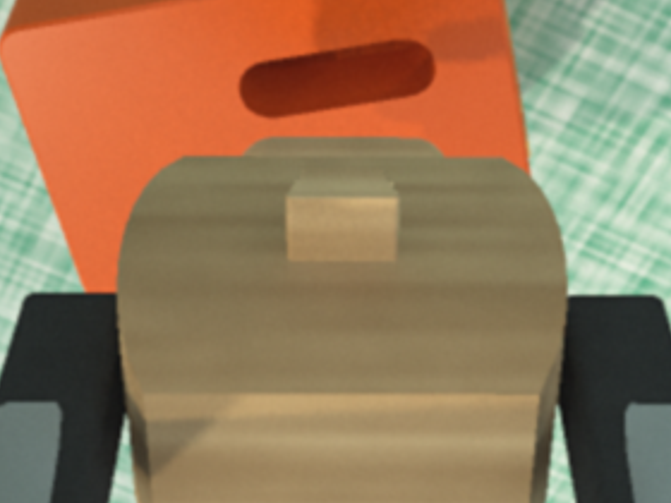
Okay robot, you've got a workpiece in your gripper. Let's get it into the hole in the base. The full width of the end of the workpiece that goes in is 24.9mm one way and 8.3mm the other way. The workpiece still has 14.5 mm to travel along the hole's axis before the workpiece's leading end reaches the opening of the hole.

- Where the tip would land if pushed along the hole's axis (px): (343, 92)
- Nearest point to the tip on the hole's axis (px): (336, 149)

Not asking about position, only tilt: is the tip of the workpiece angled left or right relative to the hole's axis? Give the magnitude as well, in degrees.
0 degrees

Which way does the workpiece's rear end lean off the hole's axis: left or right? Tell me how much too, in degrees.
0 degrees

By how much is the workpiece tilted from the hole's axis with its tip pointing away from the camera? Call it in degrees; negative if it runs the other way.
0
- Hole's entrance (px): (336, 79)
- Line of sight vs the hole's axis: 35 degrees

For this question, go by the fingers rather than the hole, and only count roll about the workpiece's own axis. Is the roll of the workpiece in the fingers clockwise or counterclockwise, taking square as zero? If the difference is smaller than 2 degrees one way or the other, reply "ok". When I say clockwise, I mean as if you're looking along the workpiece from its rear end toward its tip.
ok
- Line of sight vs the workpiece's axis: 38 degrees

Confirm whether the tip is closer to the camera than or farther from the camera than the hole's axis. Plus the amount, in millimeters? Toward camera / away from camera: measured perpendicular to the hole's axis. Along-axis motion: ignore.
2.1 mm farther
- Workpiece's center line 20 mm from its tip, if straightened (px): (343, 282)

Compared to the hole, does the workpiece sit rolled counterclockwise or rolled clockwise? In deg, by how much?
11 degrees clockwise

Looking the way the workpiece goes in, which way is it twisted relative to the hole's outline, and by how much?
Clockwise, 11°
